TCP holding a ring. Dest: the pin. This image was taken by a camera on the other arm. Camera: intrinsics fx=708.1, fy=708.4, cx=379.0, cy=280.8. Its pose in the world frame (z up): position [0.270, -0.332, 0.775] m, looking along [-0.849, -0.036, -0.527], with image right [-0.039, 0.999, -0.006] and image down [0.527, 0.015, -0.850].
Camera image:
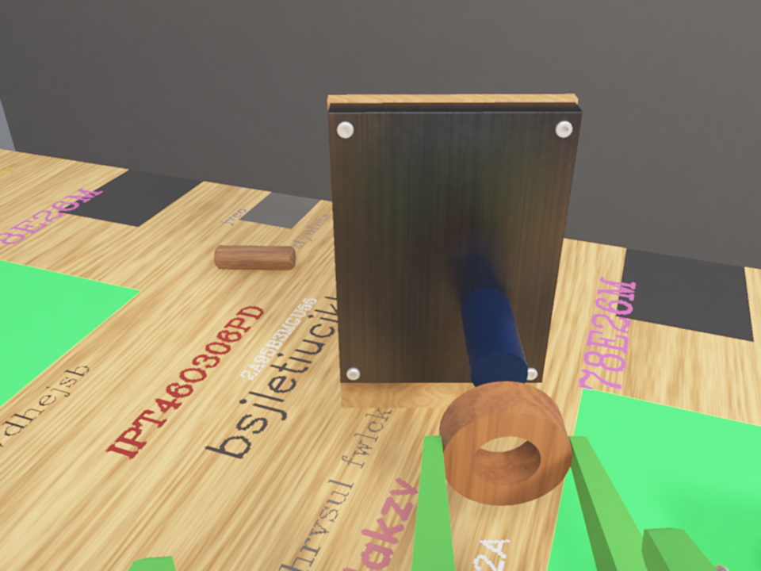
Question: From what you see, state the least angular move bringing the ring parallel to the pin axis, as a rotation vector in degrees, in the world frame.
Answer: [0, 0, 0]
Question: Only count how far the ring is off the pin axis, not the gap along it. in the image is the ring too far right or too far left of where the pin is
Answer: too far left
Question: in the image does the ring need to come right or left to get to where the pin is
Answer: right
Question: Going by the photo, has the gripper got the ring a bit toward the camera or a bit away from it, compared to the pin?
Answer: A bit away from the camera, 3 mm.
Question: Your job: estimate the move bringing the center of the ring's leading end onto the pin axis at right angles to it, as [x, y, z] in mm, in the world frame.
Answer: [-0.1, 2.4, 3.3]
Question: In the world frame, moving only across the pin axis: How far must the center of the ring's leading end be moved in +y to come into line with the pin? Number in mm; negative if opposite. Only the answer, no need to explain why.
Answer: 2
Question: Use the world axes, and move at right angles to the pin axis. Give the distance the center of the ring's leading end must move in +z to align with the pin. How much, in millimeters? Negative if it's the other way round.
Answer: 3
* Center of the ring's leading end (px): [500, 428]
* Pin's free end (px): [499, 374]
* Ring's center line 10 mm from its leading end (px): [505, 452]
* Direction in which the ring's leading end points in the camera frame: [0.01, -0.53, 0.85]
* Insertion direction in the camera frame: [0.01, -0.53, 0.85]
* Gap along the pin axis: 22 mm
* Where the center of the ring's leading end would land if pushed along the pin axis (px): [491, 382]
